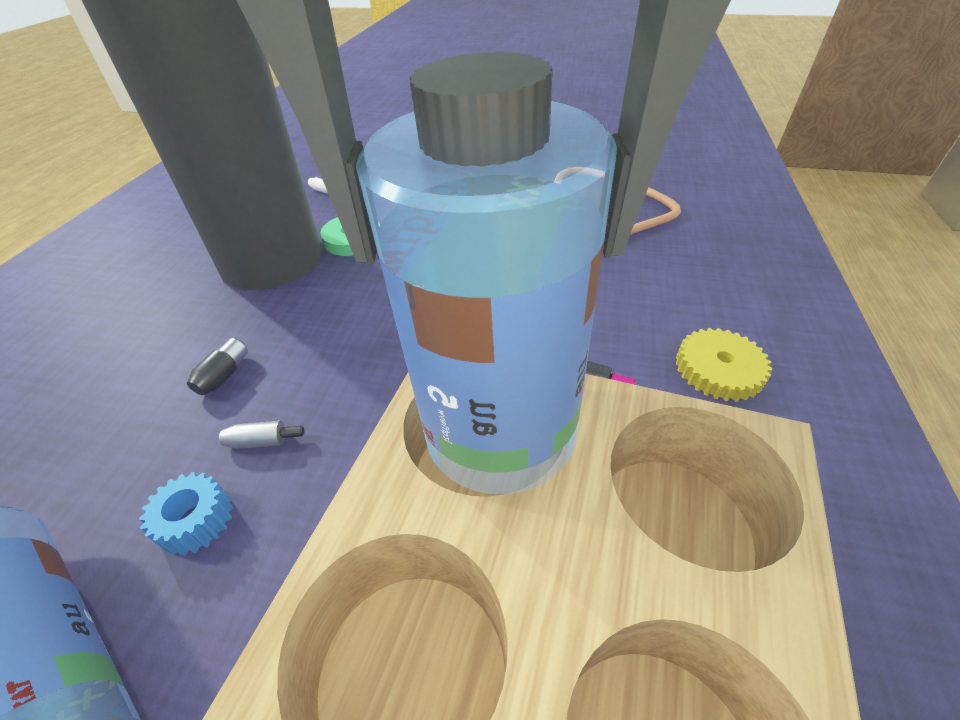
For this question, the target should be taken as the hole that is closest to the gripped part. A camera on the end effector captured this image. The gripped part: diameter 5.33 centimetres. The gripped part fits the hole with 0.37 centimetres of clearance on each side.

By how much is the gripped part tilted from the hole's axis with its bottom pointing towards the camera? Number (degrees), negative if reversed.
0.2
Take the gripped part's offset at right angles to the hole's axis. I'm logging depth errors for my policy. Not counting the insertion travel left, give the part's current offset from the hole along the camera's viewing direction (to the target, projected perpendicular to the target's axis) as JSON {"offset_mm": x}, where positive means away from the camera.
{"offset_mm": -6.4}
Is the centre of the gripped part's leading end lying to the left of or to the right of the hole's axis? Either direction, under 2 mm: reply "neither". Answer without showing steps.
Right
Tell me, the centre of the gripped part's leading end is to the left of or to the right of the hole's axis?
Right
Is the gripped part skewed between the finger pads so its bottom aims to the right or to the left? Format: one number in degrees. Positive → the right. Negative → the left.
2.4
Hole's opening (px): [484, 421]
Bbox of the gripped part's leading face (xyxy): [432, 377, 570, 491]
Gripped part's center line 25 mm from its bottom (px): [497, 382]
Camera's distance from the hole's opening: 17.9 cm
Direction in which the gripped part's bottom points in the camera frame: [0.06, 0.69, 0.72]
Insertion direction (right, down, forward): [0.02, 0.69, 0.72]
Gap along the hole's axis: 0.44 cm
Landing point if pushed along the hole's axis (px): [500, 435]
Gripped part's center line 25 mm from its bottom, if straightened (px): [501, 382]
